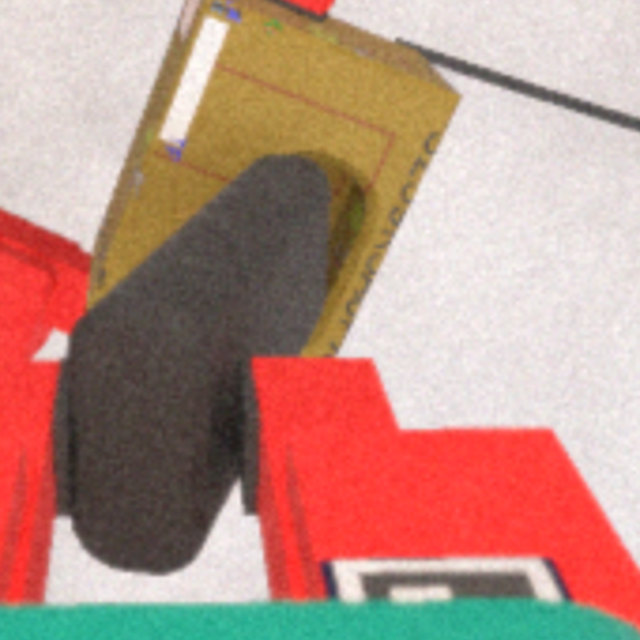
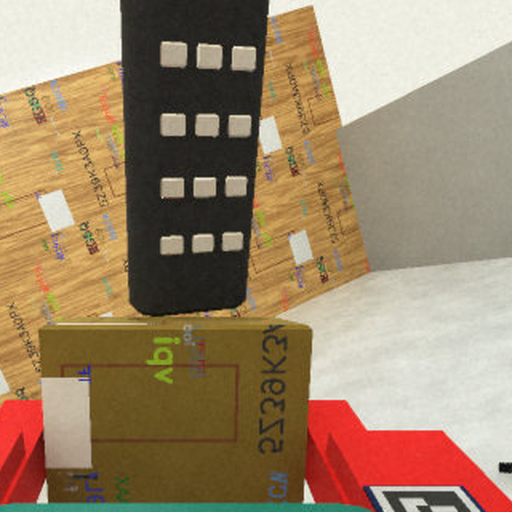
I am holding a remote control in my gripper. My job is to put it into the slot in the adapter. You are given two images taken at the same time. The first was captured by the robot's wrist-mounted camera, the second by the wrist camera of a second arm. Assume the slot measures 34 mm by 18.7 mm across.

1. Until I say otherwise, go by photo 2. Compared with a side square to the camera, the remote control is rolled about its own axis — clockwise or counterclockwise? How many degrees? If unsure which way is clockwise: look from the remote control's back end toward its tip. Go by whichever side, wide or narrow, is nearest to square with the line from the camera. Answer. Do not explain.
Counterclockwise, 23°

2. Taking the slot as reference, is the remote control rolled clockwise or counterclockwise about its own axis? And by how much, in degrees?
Counterclockwise, 21°

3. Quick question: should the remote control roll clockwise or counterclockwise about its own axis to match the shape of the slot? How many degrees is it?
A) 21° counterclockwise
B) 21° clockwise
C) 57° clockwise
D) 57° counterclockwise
B

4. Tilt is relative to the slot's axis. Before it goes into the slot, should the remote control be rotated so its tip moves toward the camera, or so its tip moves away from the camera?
It should be rotated so its tip moves toward the camera.

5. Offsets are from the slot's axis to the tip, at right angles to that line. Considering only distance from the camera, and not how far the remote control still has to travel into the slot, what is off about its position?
It is too close to the camera

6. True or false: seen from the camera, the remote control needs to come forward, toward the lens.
False
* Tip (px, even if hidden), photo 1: (284, 243)
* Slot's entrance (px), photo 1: (291, 257)
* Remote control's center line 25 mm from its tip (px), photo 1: (255, 282)
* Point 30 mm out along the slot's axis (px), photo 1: (312, 325)
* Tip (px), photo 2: (188, 305)
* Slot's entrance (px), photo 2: (198, 318)
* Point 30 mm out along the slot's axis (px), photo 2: (199, 198)
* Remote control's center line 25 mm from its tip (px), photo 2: (190, 202)
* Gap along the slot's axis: 3.5 mm
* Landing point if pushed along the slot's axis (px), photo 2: (188, 319)
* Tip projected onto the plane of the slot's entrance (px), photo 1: (282, 237)
